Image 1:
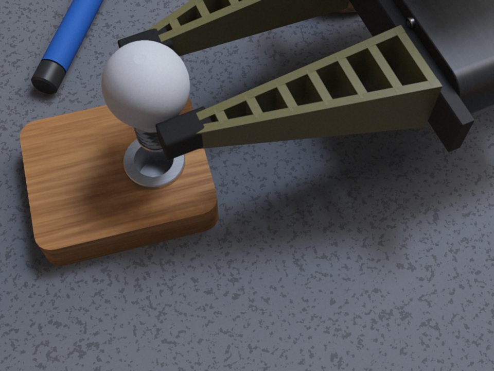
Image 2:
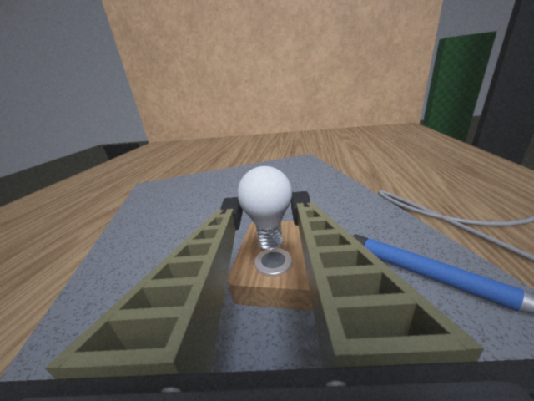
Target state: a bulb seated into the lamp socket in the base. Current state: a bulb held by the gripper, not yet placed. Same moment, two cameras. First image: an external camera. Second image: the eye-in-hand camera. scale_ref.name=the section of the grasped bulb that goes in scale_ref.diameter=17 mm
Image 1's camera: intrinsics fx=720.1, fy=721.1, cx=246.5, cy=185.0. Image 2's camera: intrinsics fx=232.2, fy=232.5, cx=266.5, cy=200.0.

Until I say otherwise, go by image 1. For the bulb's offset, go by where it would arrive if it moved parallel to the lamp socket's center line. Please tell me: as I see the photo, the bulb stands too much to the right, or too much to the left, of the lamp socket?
Too much to the right
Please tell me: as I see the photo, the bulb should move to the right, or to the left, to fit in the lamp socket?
To the left
